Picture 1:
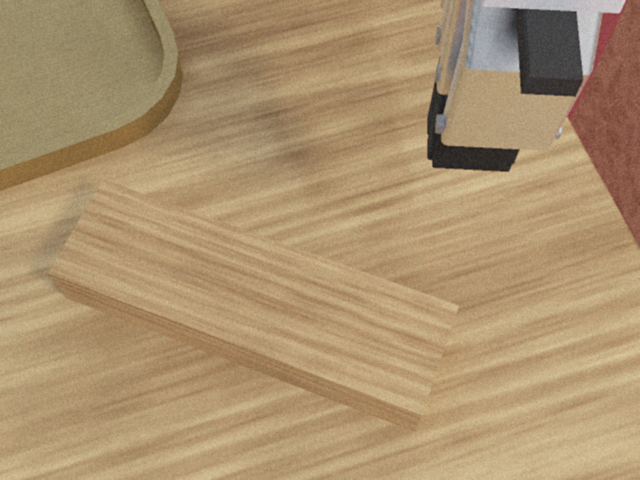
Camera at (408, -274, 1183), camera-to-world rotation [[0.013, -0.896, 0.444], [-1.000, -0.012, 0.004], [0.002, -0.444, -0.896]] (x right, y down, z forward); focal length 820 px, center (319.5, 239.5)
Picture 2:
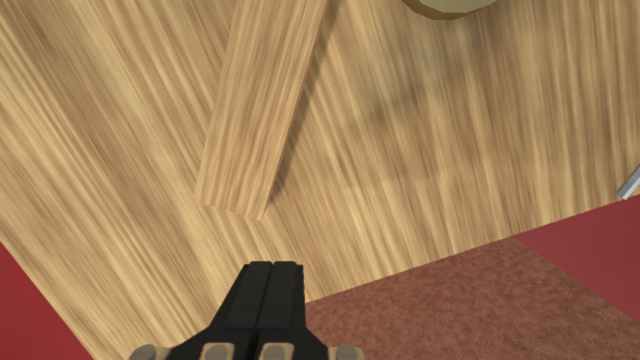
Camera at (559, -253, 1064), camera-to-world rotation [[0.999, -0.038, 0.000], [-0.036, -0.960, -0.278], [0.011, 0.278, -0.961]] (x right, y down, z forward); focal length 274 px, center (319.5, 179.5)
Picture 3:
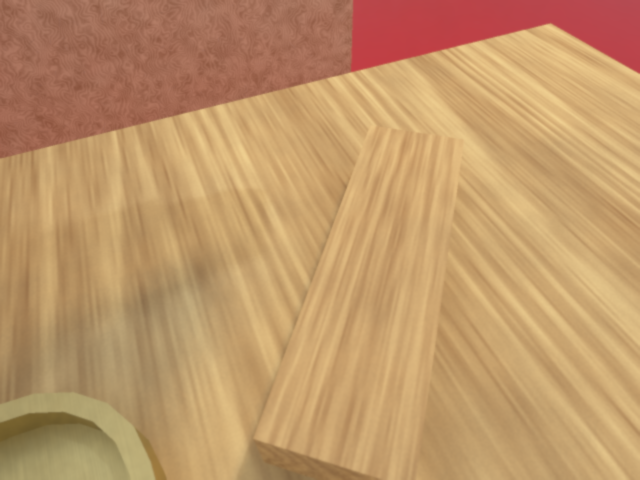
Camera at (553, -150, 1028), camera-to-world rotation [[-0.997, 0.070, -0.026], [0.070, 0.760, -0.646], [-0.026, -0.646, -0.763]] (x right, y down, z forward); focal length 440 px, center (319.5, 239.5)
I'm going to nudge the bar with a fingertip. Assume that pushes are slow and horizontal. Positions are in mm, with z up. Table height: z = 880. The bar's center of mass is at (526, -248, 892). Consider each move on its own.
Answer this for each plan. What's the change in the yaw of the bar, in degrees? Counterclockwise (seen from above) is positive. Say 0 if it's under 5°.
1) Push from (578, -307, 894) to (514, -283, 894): -24
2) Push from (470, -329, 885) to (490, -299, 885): 0
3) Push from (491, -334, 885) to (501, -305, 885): 0
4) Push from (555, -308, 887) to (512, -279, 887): -26
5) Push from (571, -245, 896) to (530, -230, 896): 27
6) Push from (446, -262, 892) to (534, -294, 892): 39
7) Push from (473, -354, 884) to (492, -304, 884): 0
